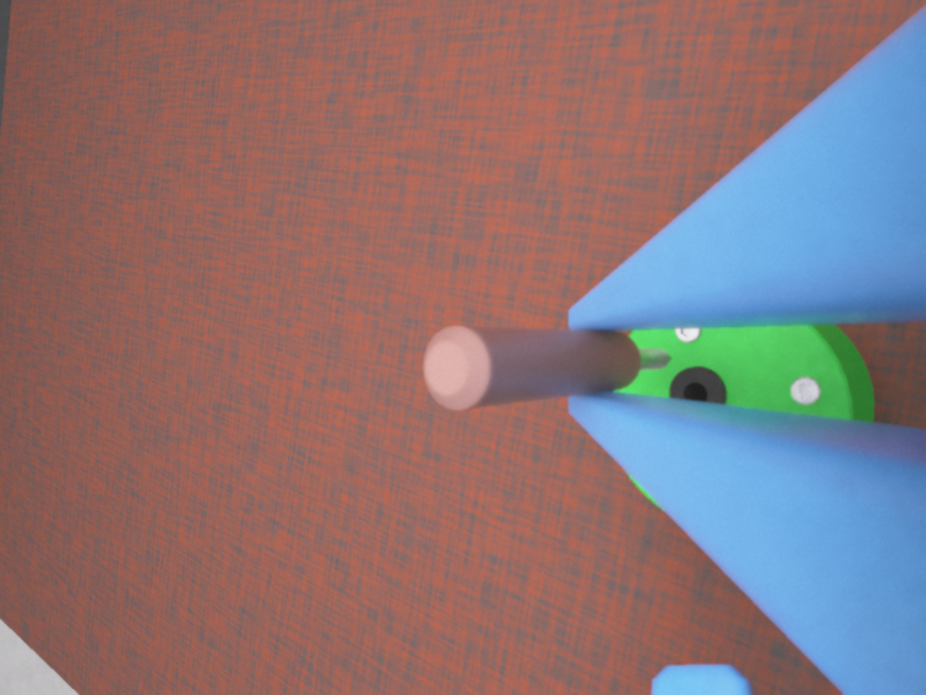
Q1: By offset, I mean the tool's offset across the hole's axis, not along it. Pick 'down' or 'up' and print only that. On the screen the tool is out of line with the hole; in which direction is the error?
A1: up

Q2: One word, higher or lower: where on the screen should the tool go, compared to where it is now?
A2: lower

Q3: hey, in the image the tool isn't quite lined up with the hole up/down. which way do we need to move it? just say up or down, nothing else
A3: down

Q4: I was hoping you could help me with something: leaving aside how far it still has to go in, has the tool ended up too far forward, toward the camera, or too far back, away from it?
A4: back

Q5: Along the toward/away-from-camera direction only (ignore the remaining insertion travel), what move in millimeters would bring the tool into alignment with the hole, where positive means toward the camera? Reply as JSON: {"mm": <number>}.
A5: {"mm": 2}

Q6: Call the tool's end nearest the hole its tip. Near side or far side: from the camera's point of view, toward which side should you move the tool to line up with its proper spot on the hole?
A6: Near side
